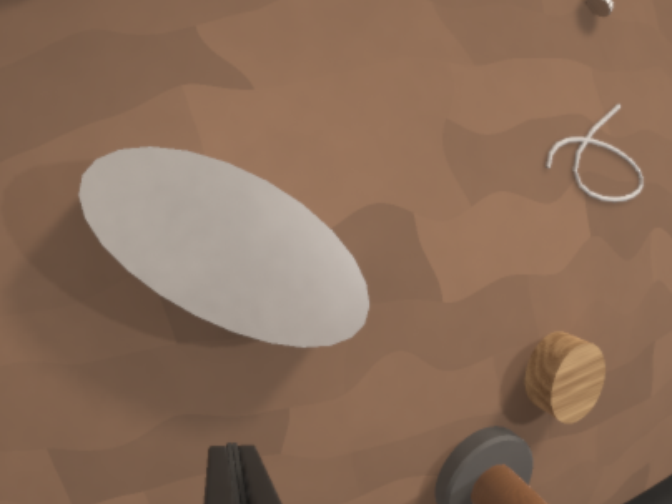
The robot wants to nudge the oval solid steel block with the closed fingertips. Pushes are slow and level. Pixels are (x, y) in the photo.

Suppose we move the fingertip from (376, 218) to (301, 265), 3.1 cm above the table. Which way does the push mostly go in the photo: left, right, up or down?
left

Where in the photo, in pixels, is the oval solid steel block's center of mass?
(227, 245)

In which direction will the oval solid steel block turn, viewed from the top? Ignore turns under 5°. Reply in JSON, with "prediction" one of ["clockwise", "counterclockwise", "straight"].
{"prediction": "clockwise"}
